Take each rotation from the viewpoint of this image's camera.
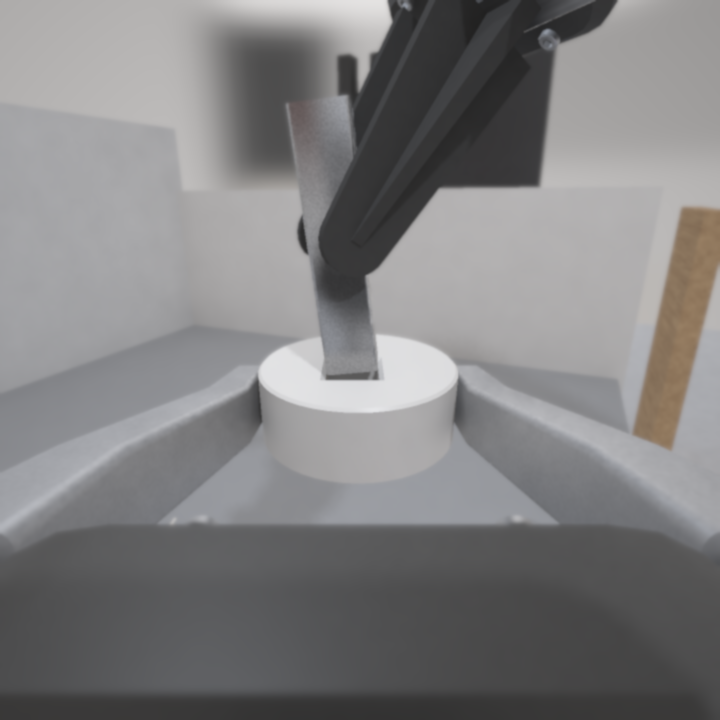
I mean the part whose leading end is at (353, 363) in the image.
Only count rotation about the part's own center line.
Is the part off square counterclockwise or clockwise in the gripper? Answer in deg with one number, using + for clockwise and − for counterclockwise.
23
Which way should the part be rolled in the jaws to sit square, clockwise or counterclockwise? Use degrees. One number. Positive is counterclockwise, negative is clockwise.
23
